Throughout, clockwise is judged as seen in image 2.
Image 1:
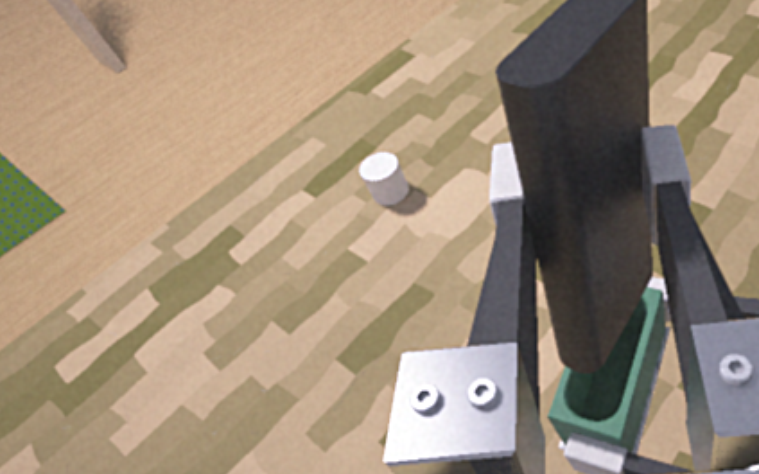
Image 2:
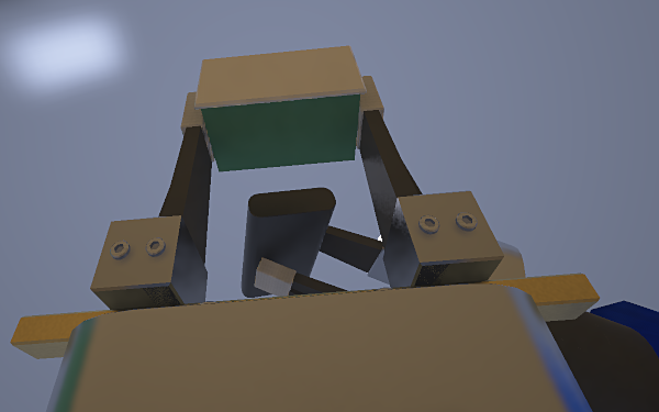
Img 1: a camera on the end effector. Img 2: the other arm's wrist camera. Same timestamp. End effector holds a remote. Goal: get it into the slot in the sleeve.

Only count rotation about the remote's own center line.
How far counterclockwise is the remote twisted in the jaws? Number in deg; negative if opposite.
32
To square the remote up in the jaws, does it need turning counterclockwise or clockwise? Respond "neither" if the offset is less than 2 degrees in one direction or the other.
clockwise
